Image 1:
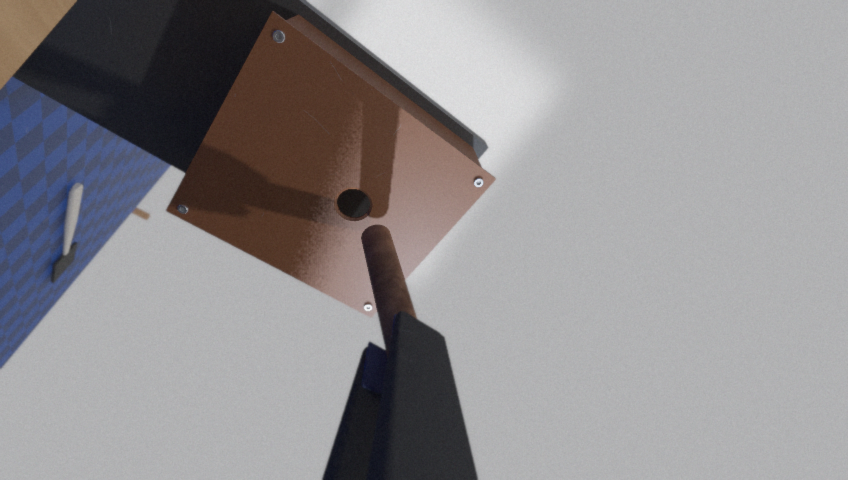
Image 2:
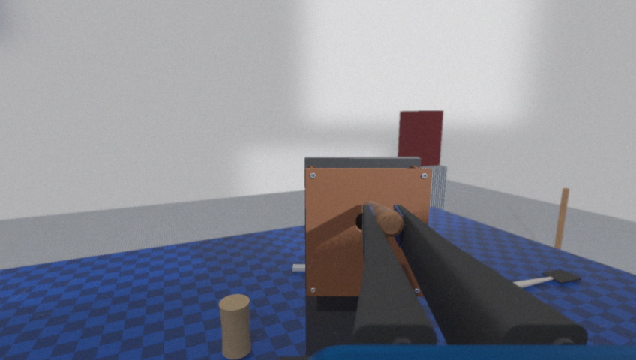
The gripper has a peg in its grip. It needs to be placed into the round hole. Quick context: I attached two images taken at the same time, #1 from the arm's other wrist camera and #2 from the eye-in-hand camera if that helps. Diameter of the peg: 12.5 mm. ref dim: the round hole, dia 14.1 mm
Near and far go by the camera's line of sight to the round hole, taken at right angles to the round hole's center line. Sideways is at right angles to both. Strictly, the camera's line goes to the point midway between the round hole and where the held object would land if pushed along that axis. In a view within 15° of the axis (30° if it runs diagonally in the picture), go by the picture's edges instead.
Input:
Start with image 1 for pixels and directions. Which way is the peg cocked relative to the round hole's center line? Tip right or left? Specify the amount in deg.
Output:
left, 11°
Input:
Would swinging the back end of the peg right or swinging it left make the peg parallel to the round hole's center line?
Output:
left
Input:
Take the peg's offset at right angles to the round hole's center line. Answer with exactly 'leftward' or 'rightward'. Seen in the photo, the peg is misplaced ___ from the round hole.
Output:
rightward
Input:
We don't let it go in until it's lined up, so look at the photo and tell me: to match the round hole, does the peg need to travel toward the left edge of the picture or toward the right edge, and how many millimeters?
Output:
Toward the left edge, 11 mm
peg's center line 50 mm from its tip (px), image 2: [379, 216]
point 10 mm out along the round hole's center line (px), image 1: [351, 215]
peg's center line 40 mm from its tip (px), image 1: [392, 299]
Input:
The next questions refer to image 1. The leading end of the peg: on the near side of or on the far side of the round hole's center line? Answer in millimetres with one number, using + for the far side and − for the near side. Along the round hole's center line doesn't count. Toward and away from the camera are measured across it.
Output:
8
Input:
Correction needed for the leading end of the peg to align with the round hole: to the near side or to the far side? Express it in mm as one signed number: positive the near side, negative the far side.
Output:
8
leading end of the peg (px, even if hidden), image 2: [370, 209]
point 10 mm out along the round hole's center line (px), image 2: [366, 226]
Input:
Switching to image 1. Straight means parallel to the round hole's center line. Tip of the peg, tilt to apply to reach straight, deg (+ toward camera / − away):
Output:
-4°
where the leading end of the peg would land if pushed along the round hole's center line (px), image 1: [376, 223]
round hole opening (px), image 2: [365, 222]
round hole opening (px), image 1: [353, 204]
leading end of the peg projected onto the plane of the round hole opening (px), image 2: [368, 205]
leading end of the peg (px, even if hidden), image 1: [375, 234]
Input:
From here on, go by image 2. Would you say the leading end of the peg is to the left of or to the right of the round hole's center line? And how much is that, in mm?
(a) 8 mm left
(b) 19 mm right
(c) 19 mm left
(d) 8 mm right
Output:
d
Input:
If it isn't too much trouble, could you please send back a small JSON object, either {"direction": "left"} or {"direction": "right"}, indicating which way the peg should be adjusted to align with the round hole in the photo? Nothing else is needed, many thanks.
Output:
{"direction": "left"}
